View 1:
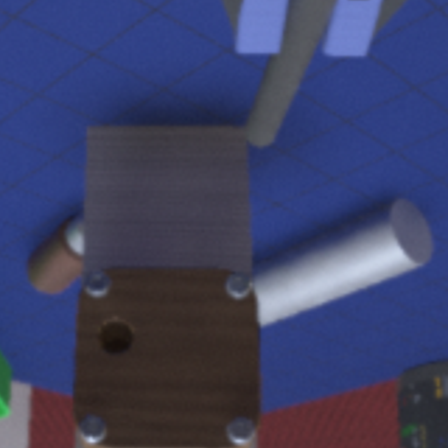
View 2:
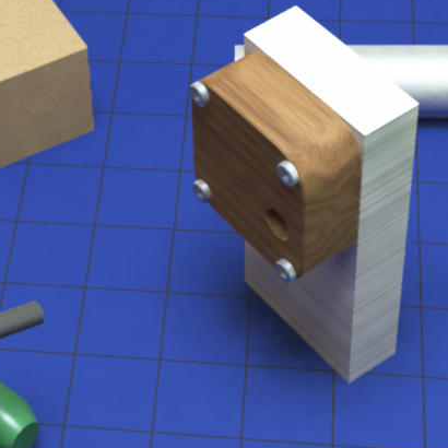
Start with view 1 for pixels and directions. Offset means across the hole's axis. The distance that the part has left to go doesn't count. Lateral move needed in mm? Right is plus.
-31.2 mm
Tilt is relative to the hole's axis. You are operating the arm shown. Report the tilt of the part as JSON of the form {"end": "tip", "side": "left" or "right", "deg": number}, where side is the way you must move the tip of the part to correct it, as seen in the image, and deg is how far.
{"end": "tip", "side": "right", "deg": 1.6}
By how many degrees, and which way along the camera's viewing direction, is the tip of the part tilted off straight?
15.2° away from the camera
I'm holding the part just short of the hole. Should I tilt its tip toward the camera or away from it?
Toward the camera.
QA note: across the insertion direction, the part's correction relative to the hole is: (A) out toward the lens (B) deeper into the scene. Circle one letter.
A
